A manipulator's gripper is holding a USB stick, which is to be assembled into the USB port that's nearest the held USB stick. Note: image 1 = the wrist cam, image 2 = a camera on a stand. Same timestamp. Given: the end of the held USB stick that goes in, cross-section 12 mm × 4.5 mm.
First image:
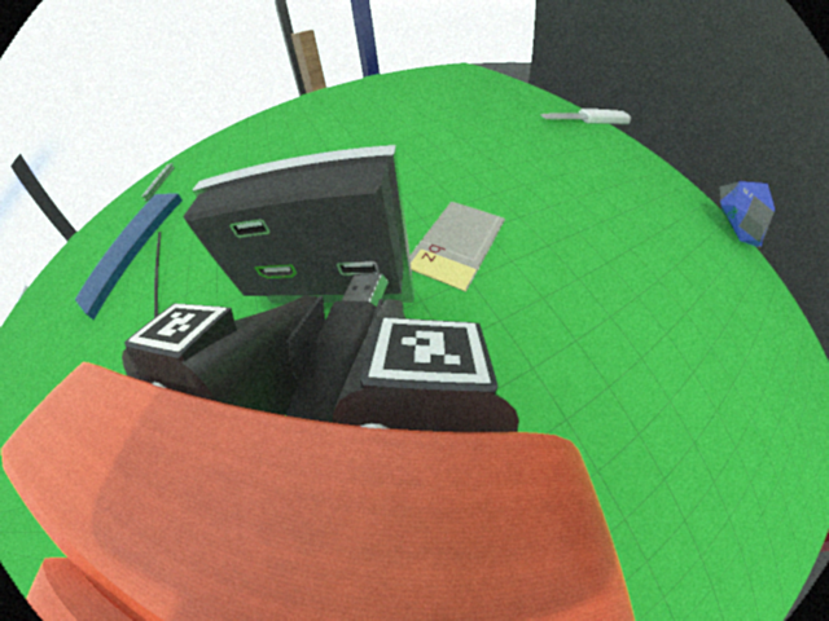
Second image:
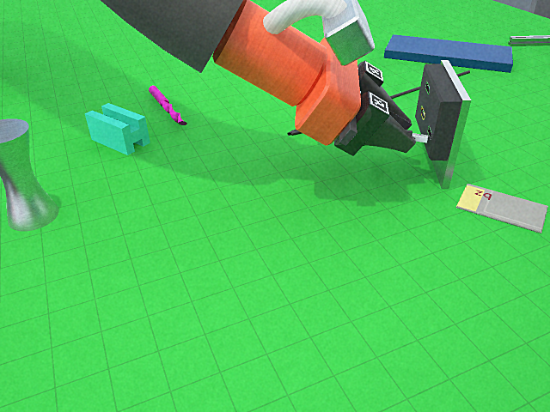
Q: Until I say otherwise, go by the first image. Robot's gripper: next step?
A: Swing the USB stick's back end 13 deg right and 5 deg toward the camera, pivoting on its leading end. Turn it 21 deg clockwise, as seen from its back end. Shift the USB stick 5 mm left and 2 mm toward the camera. Then slide it straight in.
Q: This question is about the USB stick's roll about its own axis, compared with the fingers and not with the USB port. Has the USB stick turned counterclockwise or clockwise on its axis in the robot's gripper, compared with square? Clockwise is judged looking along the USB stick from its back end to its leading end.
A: counterclockwise
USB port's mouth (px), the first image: [357, 268]
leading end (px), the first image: [370, 278]
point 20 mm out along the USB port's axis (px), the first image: [347, 320]
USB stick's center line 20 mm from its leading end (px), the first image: [347, 329]
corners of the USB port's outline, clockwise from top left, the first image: [338, 264], [374, 263], [377, 272], [342, 273]
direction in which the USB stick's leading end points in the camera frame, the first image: [0.29, -0.83, 0.48]
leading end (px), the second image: [427, 139]
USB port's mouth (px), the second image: [429, 132]
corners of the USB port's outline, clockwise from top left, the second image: [428, 125], [431, 133], [430, 139], [427, 131]
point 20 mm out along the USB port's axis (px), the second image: [402, 131]
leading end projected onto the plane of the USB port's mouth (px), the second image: [429, 139]
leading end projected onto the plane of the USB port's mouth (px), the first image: [371, 274]
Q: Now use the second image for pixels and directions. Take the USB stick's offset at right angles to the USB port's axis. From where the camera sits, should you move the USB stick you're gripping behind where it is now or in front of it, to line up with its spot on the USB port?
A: Behind
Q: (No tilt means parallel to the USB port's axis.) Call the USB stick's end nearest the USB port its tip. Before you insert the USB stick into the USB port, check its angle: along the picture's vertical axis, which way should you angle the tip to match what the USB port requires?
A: Up
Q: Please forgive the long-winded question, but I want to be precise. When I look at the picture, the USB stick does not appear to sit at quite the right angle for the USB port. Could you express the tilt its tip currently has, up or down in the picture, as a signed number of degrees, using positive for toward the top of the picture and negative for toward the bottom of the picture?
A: -6°
